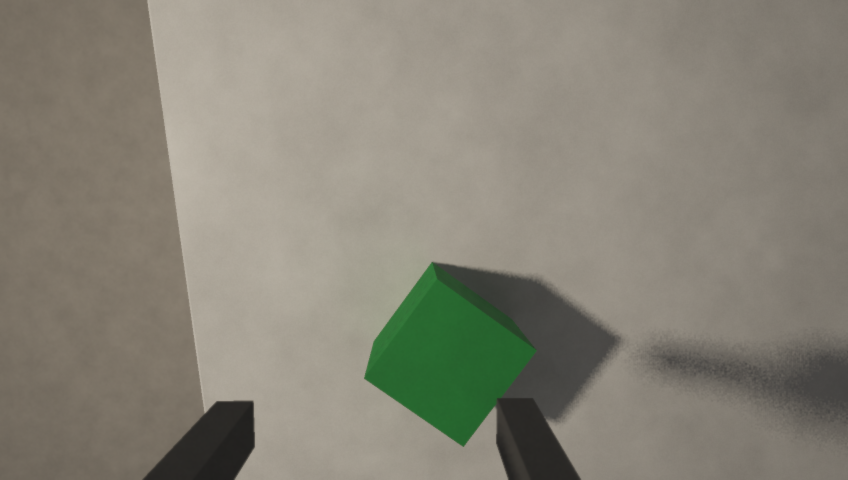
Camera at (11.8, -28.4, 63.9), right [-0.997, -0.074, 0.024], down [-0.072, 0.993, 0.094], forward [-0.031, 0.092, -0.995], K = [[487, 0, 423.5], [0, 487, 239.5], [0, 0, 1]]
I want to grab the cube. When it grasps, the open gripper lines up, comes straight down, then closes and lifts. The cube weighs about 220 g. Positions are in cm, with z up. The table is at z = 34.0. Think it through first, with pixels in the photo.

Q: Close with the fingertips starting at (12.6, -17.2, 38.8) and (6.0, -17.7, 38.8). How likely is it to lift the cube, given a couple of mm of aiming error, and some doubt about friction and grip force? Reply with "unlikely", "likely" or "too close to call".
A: Open fingertips: (382, 403) and (505, 402)
Their height above the table: 4.8 cm
Way in: clear.
The fingers overlap it by 1.4 cm from their tips.
They meet a corner or a slope.
That's too steep for friction to hold.
Answer: unlikely
